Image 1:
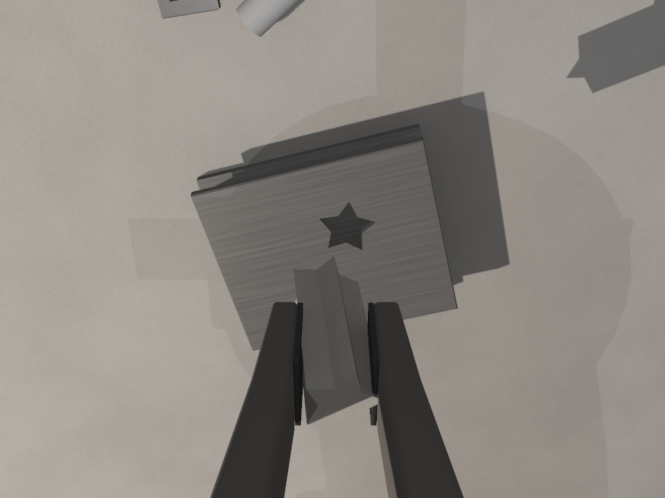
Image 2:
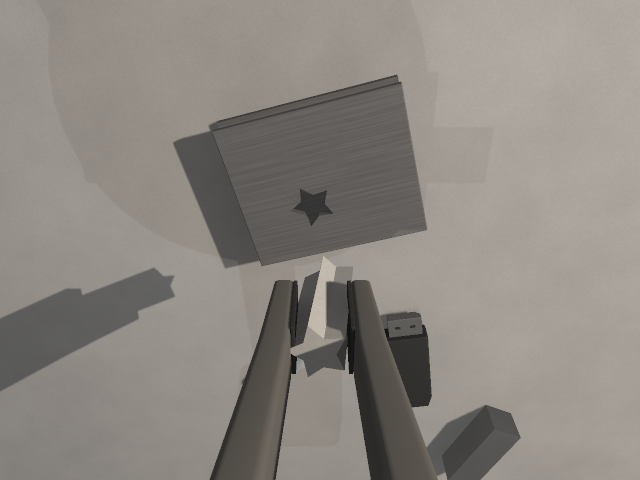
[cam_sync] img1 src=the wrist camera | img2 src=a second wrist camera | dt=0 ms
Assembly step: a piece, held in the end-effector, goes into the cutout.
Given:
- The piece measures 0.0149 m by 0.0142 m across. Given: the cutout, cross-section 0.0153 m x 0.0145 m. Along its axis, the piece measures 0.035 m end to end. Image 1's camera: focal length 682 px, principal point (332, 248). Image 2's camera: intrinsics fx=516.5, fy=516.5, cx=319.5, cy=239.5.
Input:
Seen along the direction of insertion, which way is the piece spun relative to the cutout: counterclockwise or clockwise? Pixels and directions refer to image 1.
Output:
It's spun clockwise.
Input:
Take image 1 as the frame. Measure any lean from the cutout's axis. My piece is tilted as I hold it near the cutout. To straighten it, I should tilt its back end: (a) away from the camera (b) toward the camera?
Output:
b
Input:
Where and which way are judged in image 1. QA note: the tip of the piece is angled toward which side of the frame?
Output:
Left
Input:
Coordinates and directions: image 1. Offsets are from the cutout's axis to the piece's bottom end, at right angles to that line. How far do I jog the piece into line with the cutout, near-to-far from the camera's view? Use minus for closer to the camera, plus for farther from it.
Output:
+5.8 mm
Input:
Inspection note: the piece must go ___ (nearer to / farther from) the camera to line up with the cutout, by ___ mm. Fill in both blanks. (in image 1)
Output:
Farther from, 5.8 mm
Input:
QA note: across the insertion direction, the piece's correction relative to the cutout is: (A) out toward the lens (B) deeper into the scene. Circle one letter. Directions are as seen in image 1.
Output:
B
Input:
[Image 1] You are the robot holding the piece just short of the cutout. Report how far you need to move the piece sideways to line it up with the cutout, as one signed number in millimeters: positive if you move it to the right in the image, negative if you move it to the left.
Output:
+5.9 mm
